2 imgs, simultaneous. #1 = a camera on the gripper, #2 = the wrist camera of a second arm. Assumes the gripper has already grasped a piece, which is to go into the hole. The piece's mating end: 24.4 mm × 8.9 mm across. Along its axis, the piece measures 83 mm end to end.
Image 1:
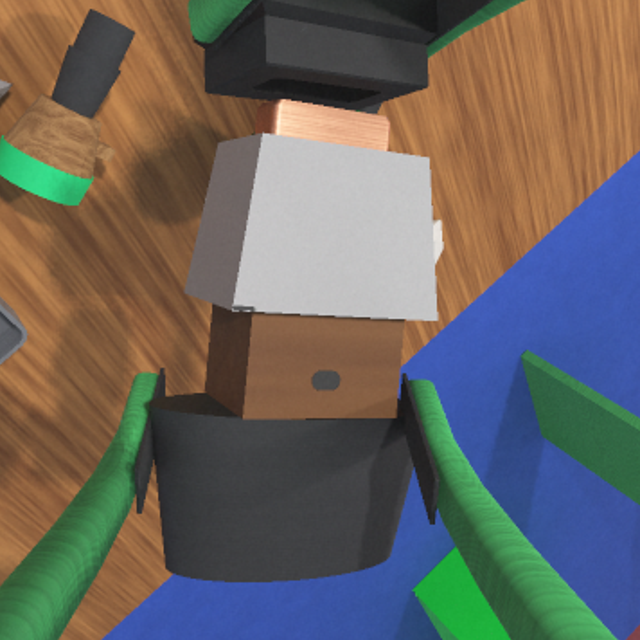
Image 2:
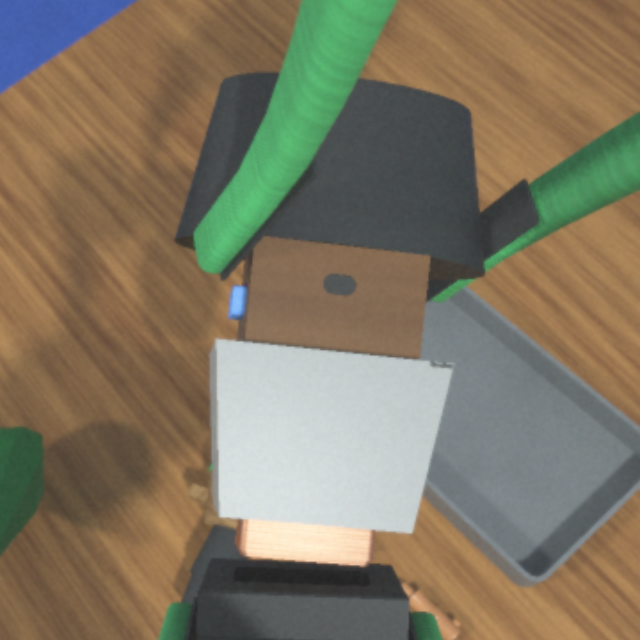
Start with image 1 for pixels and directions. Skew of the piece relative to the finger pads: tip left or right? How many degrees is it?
Right, 5°
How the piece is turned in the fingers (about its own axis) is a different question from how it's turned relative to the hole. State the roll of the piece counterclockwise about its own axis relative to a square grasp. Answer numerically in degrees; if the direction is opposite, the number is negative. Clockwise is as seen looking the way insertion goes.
-25
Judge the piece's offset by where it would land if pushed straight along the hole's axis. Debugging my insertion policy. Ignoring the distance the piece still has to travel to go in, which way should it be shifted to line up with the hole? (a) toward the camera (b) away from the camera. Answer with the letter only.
b
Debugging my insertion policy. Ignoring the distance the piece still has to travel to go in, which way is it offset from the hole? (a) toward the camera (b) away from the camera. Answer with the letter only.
a
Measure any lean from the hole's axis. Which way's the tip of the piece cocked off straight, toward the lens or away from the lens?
Toward
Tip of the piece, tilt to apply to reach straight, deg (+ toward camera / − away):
-2°
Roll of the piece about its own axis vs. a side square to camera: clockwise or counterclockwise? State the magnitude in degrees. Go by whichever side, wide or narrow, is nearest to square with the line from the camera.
Clockwise, 28°
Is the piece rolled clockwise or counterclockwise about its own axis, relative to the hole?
Counterclockwise
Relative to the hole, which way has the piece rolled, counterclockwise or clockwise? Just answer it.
Counterclockwise
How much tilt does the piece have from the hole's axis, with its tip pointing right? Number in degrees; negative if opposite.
7
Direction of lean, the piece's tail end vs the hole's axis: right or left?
Left
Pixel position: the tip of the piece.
(324, 110)
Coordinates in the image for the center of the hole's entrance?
(316, 91)
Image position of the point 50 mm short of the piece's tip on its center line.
(299, 381)
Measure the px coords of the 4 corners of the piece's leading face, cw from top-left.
(258, 104), (278, 98), (390, 117), (365, 122)
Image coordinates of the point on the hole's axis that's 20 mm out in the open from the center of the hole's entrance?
(320, 197)
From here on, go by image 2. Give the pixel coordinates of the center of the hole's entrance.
(301, 576)
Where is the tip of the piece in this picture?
(302, 557)
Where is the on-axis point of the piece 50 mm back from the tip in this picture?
(329, 282)
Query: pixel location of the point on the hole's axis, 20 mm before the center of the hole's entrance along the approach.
(304, 470)
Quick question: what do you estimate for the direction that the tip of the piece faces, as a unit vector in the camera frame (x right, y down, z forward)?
[-0.09, 0.99, 0.04]
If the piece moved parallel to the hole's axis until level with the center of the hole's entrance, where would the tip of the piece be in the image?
(301, 579)
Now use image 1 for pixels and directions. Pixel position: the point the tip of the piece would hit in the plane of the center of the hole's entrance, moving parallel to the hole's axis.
(323, 88)
